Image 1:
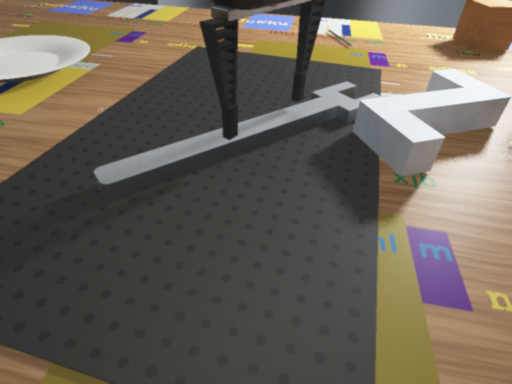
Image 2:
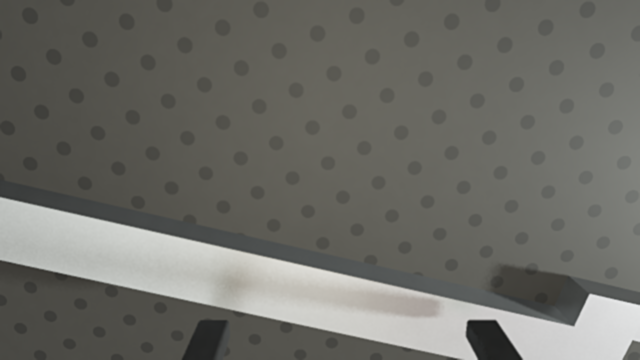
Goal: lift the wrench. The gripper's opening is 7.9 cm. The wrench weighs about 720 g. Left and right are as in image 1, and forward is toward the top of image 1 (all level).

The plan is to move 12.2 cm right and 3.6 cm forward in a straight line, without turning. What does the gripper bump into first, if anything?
The Z-shaped block
